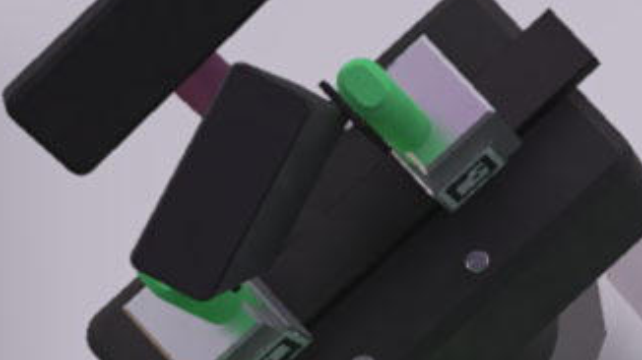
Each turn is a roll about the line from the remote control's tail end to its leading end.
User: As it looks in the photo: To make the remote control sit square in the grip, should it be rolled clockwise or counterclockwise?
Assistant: Clockwise

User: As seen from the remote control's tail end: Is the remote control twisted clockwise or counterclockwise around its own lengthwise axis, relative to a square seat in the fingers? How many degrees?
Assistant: Clockwise, 19°

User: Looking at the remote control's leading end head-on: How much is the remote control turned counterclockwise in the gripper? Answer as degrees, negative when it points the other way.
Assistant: 19

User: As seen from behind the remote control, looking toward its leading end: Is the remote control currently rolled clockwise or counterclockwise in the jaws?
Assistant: Clockwise
